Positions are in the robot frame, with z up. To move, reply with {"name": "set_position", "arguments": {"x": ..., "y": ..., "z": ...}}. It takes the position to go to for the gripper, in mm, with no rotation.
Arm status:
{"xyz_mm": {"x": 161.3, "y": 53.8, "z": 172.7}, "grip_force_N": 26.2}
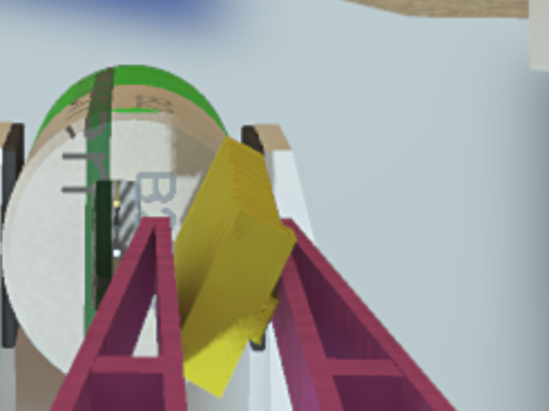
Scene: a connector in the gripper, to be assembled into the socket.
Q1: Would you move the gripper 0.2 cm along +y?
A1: {"name": "set_position", "arguments": {"x": 161.3, "y": 55.8, "z": 172.7}}
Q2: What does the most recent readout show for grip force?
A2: 26.2 N
